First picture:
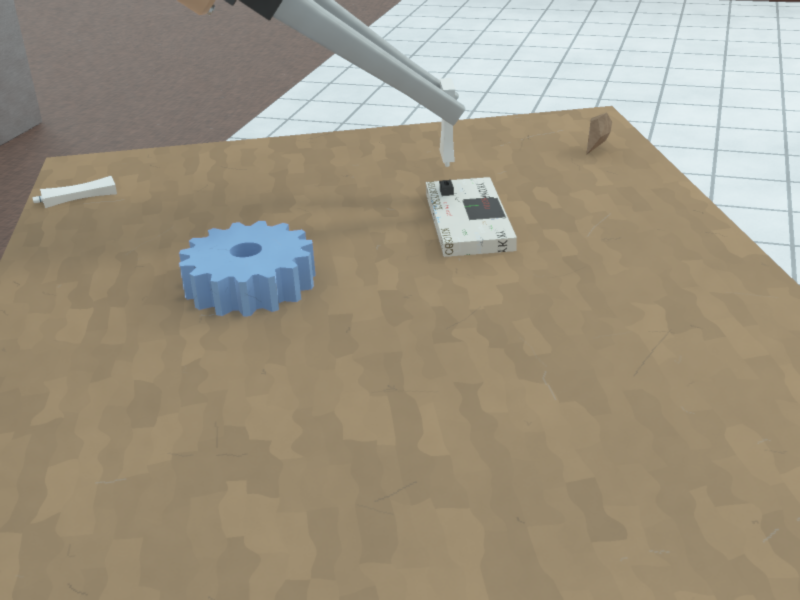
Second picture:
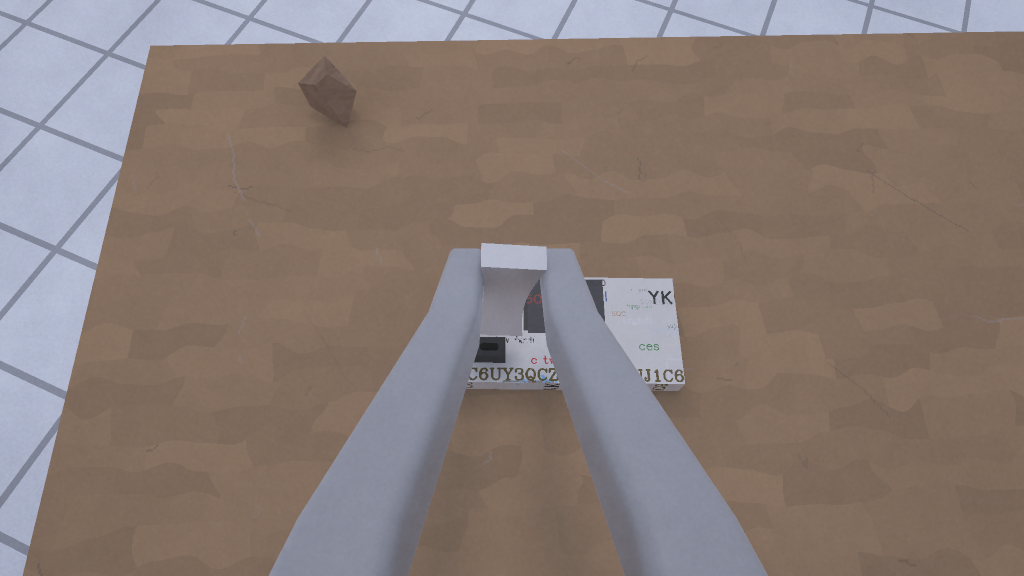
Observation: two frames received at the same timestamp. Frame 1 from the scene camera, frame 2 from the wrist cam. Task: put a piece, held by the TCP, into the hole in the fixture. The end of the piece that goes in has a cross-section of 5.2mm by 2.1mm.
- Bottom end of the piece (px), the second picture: [494, 332]
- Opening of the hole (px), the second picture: [489, 346]
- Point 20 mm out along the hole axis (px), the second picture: [489, 319]
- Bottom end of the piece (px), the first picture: [446, 164]
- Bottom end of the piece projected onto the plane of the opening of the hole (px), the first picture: [447, 184]
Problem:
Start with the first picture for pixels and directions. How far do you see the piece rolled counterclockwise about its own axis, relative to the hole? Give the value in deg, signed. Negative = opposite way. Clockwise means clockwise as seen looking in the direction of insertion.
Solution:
0
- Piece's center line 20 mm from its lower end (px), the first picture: [447, 127]
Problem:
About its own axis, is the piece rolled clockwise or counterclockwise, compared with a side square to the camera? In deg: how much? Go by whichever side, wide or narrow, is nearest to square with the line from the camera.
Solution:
Hard to tell from this view: somewhere between 29 deg clockwise and 16 deg counterclockwise. I'd look again from closer, or from another side.
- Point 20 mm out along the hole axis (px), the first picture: [445, 146]
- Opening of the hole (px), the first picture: [446, 183]
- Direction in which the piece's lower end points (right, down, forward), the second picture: [-0.12, 0.44, 0.89]
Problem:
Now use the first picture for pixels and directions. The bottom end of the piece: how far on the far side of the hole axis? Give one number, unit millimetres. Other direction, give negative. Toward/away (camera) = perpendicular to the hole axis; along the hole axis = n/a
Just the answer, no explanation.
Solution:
-1.2
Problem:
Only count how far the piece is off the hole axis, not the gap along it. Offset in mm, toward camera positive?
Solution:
1.2 mm
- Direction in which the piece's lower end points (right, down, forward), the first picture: [0.02, 0.82, 0.57]
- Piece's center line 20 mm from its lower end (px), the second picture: [502, 301]
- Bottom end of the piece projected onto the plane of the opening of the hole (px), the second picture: [493, 345]
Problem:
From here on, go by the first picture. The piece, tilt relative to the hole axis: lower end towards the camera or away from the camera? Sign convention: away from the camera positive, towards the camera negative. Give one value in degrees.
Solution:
5
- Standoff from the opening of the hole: 10.8 mm
